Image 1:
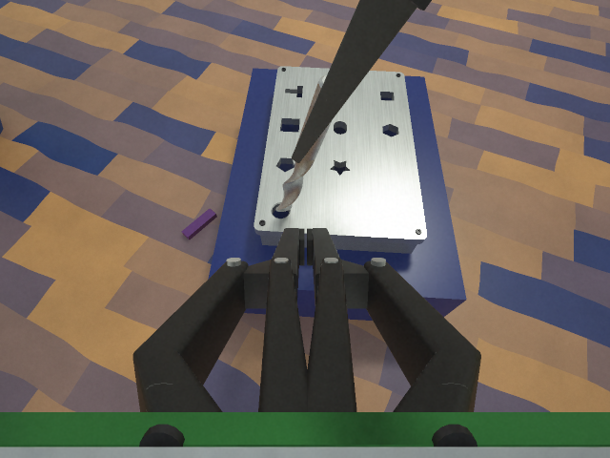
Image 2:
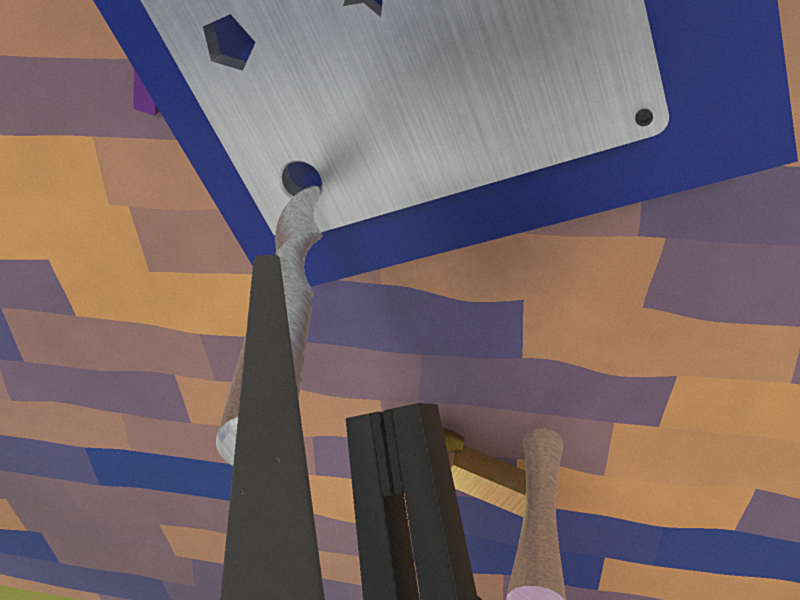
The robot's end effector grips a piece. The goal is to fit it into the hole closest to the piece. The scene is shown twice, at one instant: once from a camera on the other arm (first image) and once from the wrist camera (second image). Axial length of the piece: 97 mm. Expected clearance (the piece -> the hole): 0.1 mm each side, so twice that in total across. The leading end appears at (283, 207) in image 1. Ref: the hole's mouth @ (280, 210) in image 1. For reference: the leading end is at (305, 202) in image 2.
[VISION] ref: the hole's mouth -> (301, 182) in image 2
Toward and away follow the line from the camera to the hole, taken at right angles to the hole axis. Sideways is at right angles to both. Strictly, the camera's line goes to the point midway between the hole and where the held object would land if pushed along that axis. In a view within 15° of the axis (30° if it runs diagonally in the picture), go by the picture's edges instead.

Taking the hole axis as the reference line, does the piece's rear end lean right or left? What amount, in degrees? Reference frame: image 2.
Right, 8 degrees

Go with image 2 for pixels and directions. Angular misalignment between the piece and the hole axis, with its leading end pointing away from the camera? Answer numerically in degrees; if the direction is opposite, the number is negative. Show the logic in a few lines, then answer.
If it were straight, the piece would be seen about 34° from end-on
It's seen about 23° from end-on
Its rear end leans 34 - 23 = 11° closer to the camera, so its leading end points farther from the camera
Answer: +11
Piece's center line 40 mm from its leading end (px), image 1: (298, 169)
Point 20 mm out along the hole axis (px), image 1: (279, 192)
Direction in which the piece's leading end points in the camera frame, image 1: [-0.26, 0.47, 0.84]
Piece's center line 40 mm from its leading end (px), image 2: (290, 272)
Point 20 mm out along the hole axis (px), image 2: (277, 216)
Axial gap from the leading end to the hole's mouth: 8.1 mm
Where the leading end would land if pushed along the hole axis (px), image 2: (314, 189)
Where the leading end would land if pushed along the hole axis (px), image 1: (284, 214)

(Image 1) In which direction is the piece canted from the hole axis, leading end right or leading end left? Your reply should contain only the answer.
Left

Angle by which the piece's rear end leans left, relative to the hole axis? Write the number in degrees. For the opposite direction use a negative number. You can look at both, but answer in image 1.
-14

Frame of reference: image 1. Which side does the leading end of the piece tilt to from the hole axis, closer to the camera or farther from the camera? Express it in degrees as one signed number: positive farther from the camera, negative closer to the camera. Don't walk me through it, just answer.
+2

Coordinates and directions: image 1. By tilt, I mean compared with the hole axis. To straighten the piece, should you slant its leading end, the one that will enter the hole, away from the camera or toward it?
toward
